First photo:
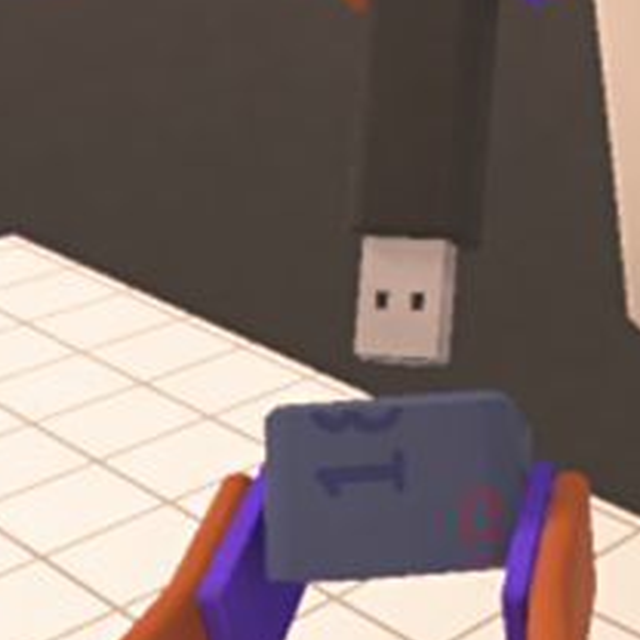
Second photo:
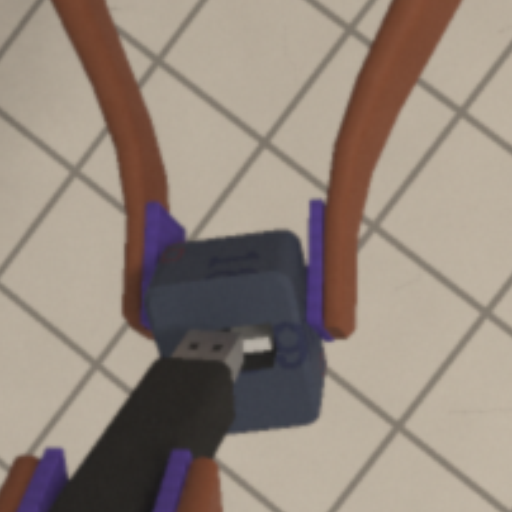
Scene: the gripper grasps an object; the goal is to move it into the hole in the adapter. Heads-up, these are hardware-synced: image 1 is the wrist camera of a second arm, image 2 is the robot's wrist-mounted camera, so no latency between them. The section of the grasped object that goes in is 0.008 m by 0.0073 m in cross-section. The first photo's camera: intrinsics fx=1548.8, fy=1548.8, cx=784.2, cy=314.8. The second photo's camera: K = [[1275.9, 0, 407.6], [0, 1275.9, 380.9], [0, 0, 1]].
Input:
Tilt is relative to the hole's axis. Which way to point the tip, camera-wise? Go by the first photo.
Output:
Toward the camera.
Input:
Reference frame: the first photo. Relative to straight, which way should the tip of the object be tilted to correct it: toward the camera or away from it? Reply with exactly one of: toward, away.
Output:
toward
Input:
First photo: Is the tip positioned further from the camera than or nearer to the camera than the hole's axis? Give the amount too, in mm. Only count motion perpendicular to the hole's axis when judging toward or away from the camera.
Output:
nearer, 3.1 mm
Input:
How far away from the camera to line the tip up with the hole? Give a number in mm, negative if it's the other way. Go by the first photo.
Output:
3.1
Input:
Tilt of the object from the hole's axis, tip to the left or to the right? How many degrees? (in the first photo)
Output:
left, 6.2 degrees
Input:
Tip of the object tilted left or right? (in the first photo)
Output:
Left
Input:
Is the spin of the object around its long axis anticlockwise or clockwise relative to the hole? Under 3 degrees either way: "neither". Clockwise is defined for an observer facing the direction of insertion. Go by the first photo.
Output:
clockwise
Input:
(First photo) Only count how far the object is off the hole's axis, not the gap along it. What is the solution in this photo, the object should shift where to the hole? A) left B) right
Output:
A
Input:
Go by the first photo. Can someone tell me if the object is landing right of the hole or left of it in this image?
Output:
It's landing right of it.
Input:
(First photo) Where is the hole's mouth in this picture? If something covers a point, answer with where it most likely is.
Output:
(374, 413)
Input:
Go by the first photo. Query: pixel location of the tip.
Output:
(406, 361)
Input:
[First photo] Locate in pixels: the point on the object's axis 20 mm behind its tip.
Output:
(421, 163)
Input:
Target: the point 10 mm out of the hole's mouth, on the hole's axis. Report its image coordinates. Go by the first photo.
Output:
(371, 315)
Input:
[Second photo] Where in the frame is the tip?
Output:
(218, 352)
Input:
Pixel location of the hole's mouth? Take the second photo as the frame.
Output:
(249, 348)
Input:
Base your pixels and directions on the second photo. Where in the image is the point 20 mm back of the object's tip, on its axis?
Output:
(177, 417)
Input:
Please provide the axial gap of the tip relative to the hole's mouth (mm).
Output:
4.6 mm
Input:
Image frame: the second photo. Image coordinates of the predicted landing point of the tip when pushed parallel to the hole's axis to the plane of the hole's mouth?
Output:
(222, 337)
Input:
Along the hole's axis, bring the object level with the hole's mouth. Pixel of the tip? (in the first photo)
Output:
(407, 407)
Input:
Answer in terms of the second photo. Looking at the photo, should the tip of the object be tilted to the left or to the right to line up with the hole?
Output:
To the left.
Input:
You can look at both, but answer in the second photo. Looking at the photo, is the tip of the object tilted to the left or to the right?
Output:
To the right.
